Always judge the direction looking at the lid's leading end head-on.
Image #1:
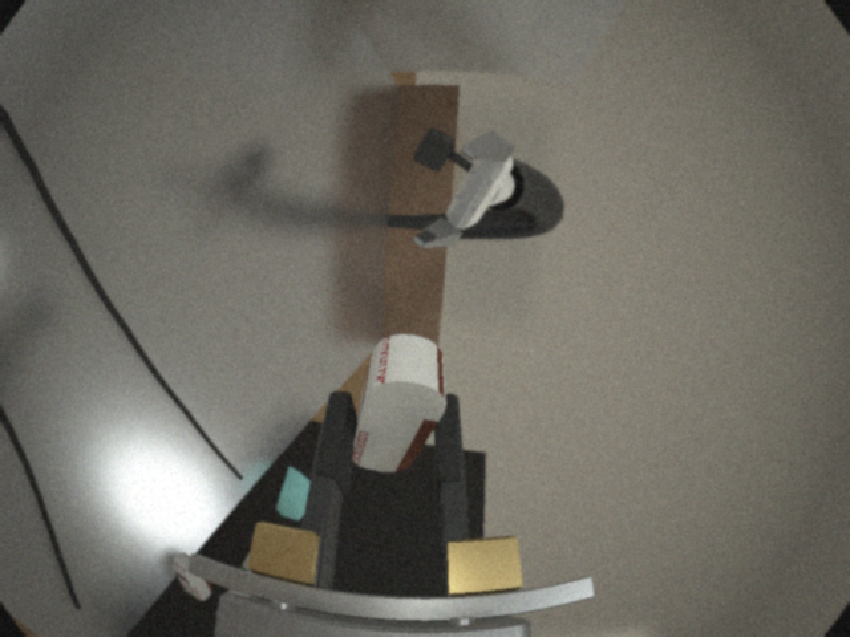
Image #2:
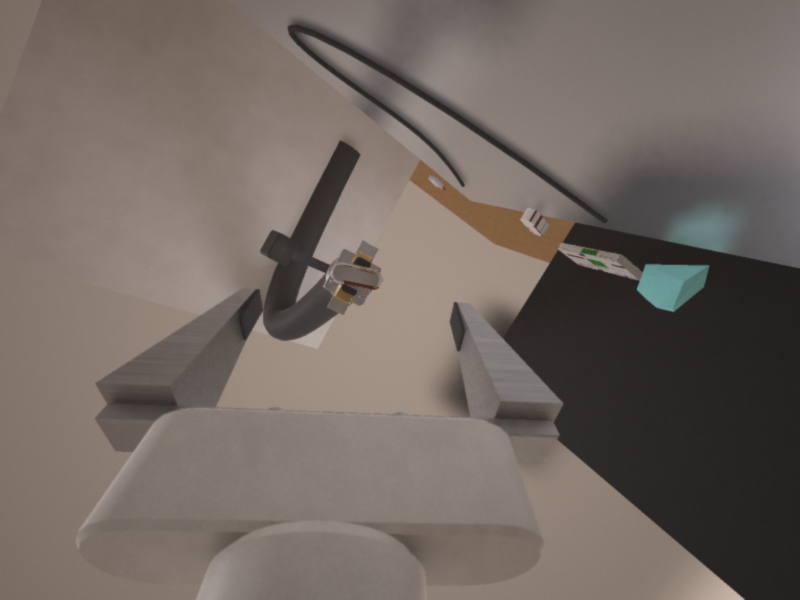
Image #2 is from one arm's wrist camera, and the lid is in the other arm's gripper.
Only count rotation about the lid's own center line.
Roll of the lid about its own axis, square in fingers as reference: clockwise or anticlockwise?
Anticlockwise
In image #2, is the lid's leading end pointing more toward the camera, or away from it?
Toward
